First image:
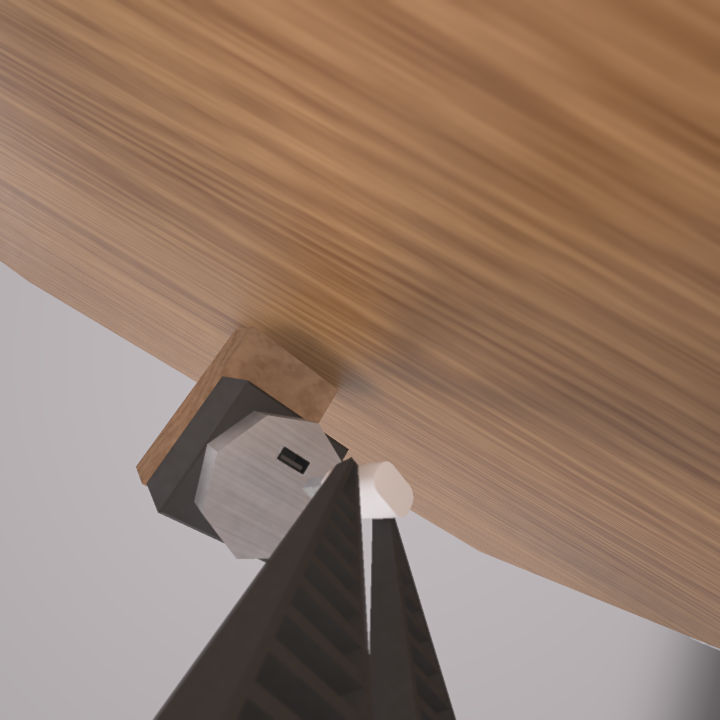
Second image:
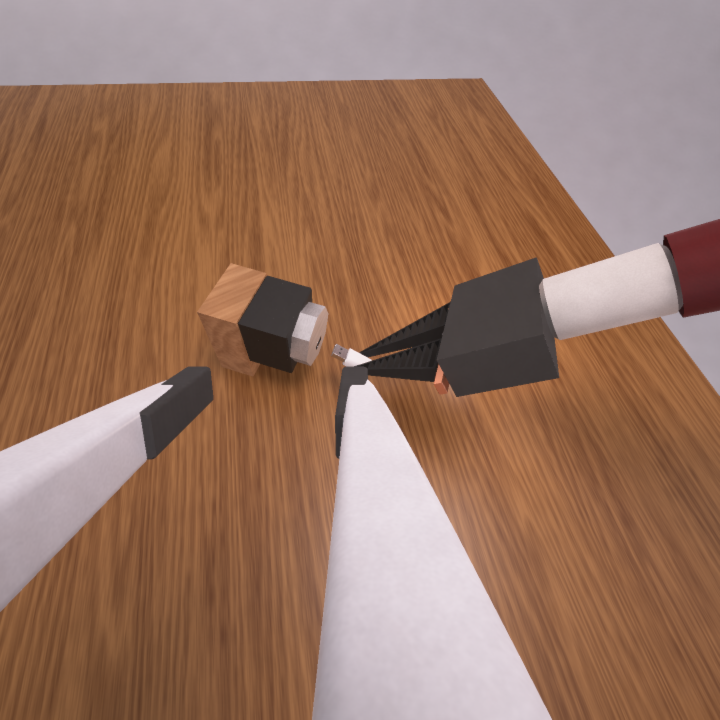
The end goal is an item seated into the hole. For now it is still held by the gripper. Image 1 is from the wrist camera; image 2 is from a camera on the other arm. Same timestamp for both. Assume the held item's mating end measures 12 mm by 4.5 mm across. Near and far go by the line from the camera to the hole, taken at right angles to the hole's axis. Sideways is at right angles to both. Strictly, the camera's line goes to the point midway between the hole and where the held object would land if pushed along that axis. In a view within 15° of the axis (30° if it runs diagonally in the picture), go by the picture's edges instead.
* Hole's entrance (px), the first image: (293, 460)
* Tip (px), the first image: (316, 495)
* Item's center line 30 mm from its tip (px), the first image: (381, 490)
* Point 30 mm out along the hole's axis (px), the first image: (333, 481)
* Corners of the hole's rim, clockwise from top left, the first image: (284, 445), (310, 462), (303, 475), (276, 458)
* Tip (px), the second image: (333, 349)
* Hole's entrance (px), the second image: (318, 342)
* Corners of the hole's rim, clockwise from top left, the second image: (321, 335), (321, 338), (316, 350), (315, 347)
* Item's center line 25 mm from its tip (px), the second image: (359, 363)
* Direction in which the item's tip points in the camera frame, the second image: [-0.87, -0.46, -0.20]
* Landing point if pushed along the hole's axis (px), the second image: (316, 344)
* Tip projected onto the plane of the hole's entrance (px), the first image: (297, 483)
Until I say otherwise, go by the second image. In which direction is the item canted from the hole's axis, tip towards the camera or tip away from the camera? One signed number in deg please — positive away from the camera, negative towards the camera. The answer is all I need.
-17
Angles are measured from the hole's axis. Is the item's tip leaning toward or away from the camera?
It's leaning toward the camera.
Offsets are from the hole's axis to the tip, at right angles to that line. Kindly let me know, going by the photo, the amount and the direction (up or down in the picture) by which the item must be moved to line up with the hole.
Up, 1.9 mm
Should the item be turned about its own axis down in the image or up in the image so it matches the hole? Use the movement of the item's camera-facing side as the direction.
Down
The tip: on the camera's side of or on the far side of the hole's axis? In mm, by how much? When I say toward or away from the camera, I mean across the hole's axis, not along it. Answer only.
Camera's side, 8.3 mm
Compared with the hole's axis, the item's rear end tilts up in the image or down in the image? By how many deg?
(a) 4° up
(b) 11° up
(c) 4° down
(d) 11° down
d
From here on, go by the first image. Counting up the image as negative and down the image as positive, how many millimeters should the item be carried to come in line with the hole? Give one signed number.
-6.1 mm
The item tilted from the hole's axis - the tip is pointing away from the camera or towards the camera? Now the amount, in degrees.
Towards, 1°
